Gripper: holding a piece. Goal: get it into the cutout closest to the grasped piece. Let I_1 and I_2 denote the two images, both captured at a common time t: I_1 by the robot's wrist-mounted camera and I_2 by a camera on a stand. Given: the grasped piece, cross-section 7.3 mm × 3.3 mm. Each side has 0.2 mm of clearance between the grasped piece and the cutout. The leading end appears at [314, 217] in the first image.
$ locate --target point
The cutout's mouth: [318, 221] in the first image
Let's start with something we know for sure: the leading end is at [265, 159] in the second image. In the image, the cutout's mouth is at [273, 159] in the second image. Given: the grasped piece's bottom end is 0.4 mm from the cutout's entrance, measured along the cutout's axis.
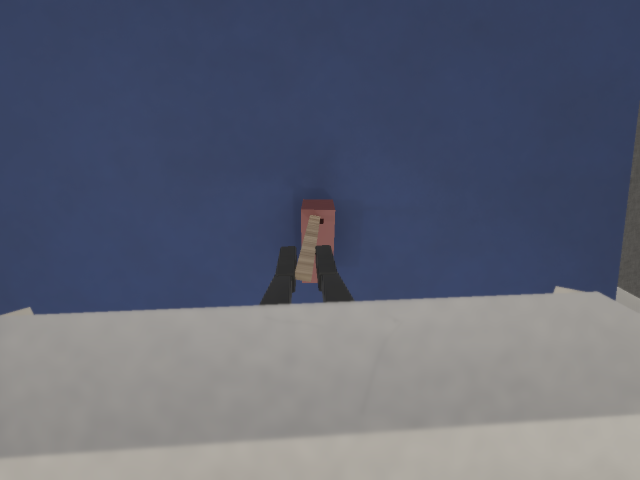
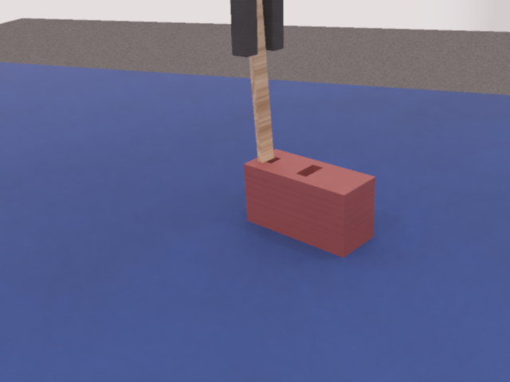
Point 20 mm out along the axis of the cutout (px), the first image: [318, 231]
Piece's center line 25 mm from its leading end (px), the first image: [312, 230]
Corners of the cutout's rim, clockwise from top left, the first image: [312, 218], [323, 218], [323, 223], [312, 223]
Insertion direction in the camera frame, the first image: [-0.01, -0.38, 0.93]
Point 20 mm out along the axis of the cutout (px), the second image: [271, 120]
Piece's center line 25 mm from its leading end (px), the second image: [262, 111]
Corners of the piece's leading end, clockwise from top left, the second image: [258, 161], [269, 156], [273, 158], [262, 162]
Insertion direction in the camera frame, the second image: [0.05, 0.90, 0.42]
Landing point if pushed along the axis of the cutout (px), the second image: [266, 160]
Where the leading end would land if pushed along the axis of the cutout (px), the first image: [314, 217]
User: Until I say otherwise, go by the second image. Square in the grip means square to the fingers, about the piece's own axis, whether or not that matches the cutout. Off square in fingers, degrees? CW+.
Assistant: +10°
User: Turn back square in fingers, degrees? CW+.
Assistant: -10°
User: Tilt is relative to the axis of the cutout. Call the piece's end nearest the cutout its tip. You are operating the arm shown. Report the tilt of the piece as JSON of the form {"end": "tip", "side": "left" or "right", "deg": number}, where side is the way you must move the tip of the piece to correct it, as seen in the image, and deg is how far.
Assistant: {"end": "tip", "side": "left", "deg": 2}
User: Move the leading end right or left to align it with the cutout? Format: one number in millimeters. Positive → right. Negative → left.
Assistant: +3.6
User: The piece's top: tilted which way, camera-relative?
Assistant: Toward the camera.
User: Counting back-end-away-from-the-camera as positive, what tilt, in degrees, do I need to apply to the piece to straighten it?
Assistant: 3 degrees
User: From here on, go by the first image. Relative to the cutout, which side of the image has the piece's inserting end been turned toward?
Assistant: Right
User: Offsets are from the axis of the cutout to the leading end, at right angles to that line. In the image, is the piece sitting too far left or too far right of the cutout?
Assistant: Left
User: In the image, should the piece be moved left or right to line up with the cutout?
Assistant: Right
